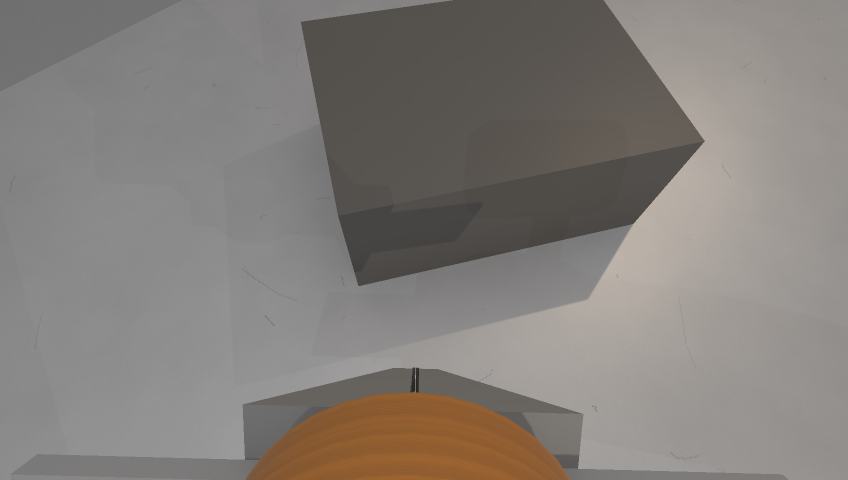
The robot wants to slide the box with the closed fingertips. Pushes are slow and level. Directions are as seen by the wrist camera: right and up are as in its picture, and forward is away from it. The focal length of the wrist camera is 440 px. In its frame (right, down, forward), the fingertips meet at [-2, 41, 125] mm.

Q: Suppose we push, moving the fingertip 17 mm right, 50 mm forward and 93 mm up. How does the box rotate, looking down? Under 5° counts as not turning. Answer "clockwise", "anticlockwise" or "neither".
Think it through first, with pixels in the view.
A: The push goes from [415, 382] to [459, 110].
In the view, it goes mostly up.
The center of mass is at [477, 129]. Projected to the push's height, it's at [483, 95].
The push's line passes left of the center of mass.
Pushing up, left of the center of mass, turns it clockwise.
Answer: clockwise
